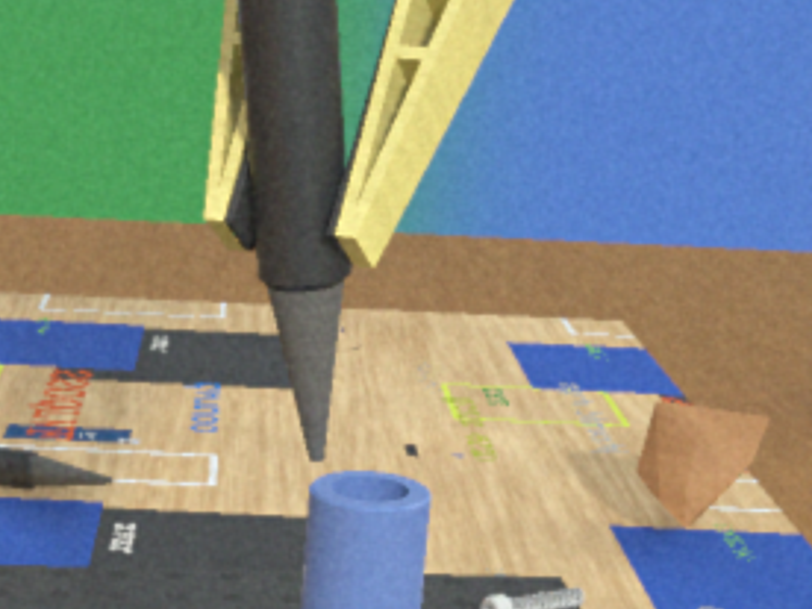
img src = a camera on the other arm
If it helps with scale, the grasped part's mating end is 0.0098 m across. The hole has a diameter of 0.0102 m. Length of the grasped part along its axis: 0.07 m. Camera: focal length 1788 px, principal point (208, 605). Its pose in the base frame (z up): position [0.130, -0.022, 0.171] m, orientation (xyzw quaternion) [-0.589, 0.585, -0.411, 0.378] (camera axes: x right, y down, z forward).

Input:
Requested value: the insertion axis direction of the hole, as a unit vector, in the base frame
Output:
[0.00, 0.00, -1.00]
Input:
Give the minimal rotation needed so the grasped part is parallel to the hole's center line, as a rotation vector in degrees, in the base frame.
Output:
[7, 2, 0]
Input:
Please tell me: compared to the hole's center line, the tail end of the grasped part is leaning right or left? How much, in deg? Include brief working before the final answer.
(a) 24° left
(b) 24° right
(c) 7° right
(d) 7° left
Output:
Tip at (316, 459)
50 mm back along its center line: (291, 64)
If it were straight, that would be at (343, 60)
The difference has a component of 51.4 px left
At about 8.38 px/mm, that's 51.4 / 8.38 = 6.1 mm
Its tail end leans asin(6.1 / 50) = 7° that way, so its tip points right
Answer: d
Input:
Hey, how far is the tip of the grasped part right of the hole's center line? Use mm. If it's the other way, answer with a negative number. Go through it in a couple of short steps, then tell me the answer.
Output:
Tip at (316, 459), hole at (370, 488)
Gap along the axis ≈ 2.5 mm
Pushed straight in, it lands at (315, 477)
Its miss has a component of 55.4 px left
Scale that way ≈ 7.71 px/mm
Offset = 55.4 / 7.71 = 7.2 mm
Answer: -7.2
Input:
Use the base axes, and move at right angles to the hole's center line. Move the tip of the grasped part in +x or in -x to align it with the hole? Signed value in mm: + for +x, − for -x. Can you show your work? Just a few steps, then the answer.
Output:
Move right ≈ 7.2 mm, along [-0.11, -0.99, 0.00]
Move away from the camera ≈ -3.0 mm, along [0.99, -0.11, 0.00]
x: 7.2 × -0.11 + -3.0 × 0.99 = -3.8 mm
Answer: -3.8
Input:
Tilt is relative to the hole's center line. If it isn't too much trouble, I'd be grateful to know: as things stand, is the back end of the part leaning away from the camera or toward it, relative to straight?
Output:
Toward
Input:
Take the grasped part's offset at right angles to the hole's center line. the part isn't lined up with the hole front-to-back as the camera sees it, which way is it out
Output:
back, away from the camera
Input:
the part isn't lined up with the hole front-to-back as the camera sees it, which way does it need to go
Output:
forward, toward the camera
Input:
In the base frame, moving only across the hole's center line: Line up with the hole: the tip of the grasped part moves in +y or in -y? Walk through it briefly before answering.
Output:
Move right ≈ 7.2 mm, along [-0.11, -0.99, 0.00]
Move away from the camera ≈ -3.0 mm, along [0.99, -0.11, 0.00]
y: 7.2 × -0.99 + -3.0 × -0.11 = -6.8 mm
Answer: -y
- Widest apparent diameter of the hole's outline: 79 px
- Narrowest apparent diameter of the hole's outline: 25 px
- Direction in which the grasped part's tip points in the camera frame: [0.09, 0.91, 0.41]
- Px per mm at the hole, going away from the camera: 2.4
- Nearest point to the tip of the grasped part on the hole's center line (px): (371, 470)
